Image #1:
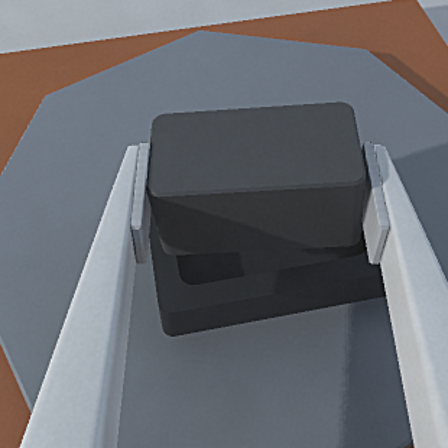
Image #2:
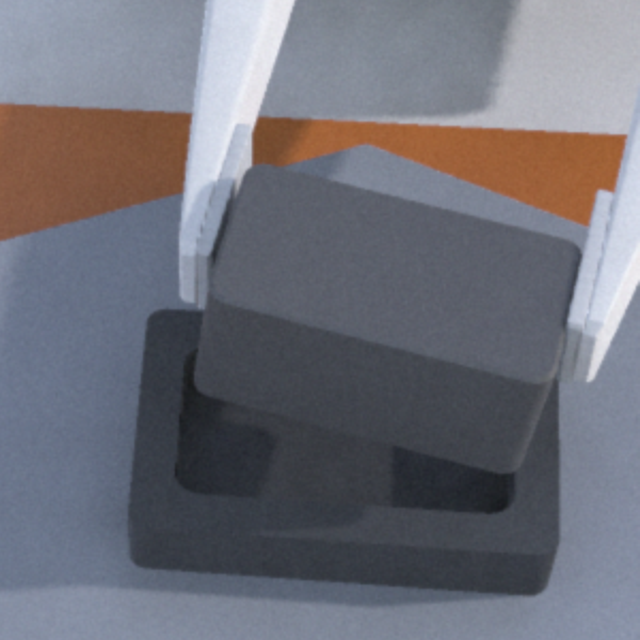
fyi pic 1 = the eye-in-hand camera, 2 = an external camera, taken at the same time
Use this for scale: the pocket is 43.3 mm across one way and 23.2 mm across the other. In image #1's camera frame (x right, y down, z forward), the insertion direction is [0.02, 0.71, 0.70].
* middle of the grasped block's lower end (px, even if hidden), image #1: (259, 209)
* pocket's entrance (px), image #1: (265, 227)
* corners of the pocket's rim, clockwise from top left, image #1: (167, 203), (339, 175), (370, 253), (181, 287)
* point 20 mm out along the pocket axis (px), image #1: (267, 173)
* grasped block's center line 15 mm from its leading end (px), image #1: (255, 166)
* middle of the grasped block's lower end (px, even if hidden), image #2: (370, 367)
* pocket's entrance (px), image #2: (346, 427)
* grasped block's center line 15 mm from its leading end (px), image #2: (388, 299)
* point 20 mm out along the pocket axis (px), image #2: (356, 340)
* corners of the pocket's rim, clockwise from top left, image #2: (185, 343), (516, 364), (515, 515), (172, 492)
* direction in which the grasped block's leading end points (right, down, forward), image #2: [-0.01, 0.52, 0.85]
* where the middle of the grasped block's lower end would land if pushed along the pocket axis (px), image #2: (364, 413)
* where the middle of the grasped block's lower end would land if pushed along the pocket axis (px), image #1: (258, 237)
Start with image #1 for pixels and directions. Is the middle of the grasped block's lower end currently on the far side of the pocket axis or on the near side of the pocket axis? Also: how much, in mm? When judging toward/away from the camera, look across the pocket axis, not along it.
2.8 mm to the near side
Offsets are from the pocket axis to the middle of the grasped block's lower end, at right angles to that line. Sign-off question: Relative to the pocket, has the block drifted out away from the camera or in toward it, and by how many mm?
In toward the camera, 2.8 mm
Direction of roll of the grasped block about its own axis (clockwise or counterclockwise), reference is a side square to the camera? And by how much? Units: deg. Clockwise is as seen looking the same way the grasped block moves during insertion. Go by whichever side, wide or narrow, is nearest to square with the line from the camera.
2° clockwise
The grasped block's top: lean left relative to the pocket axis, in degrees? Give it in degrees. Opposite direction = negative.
4
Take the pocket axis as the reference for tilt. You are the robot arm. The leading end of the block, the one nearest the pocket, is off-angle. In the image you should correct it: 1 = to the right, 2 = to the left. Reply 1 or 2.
2
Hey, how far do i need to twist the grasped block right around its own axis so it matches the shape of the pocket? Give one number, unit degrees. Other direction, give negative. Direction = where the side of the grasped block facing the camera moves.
11
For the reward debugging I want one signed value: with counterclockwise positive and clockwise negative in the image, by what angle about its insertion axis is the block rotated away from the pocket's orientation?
-11°
